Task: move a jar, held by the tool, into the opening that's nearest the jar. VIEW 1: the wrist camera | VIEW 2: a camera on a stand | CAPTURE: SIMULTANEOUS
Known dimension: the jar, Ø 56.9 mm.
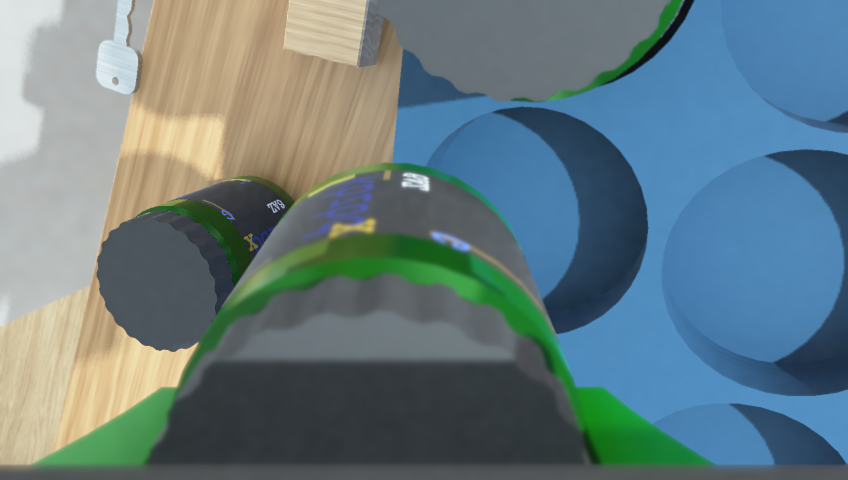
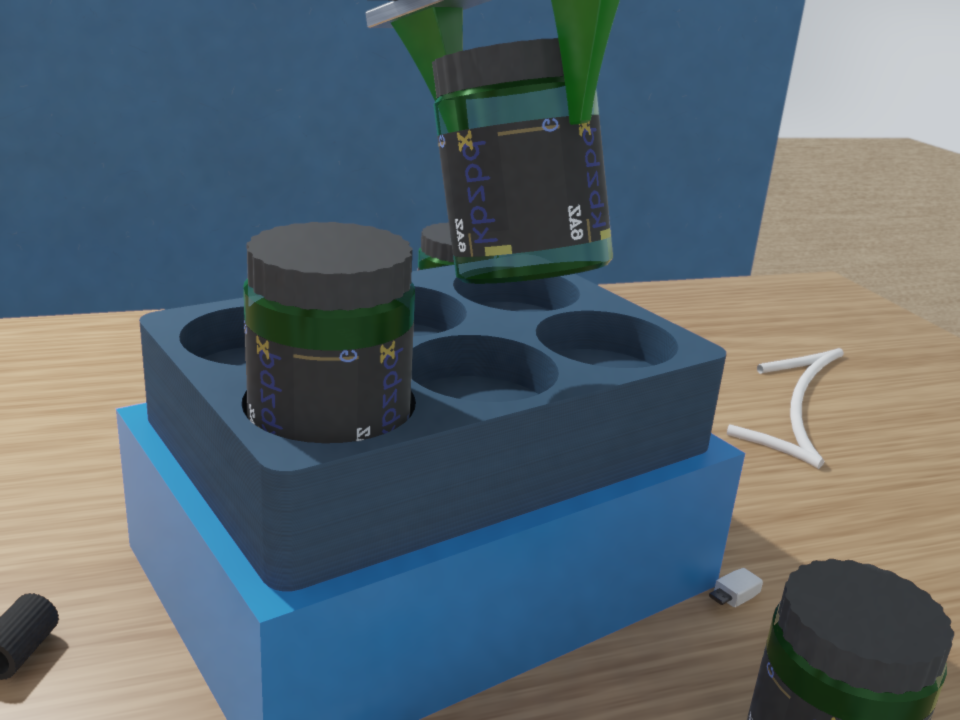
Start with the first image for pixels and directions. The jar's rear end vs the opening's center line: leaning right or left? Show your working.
Leading end at [394, 291]
50 mm back along its center line: [382, 409]
If it were straight, that would be at [283, 398]
The difference has a component of 93.3 px right
At about 6.06 px/mm, that's 93.3 / 6.06 = 15.4 mm
Its rear end leans asin(15.4 / 50) = 18° that way, so its leading end points left
Final answer: Right
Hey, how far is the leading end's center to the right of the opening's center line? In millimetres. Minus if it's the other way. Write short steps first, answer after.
Leading end at [394, 291], opening at [525, 226]
Gap along the axis ≈ 44.4 mm
Pushed straight in, it lands at [451, 236]
Its miss has a component of 73.3 px left
Scale that way ≈ 3.74 px/mm
Offset = 73.3 / 3.74 = 19.6 mm
Final answer: -19.6
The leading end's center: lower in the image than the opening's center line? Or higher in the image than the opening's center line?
Lower
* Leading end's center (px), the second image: [534, 271]
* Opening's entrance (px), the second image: [481, 365]
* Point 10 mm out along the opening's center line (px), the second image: [483, 342]
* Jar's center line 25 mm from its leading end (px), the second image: [526, 202]
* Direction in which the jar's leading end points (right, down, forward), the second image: [0.13, 0.97, 0.18]
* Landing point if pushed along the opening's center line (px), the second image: [523, 381]
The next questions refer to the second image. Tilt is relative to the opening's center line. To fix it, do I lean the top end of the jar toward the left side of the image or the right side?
Right side
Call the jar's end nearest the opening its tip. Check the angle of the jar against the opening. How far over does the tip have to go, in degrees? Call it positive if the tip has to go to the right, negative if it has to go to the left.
-12°
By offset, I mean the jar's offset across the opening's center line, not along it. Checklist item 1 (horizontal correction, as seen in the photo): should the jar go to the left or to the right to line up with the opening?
Left
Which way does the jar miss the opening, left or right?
right
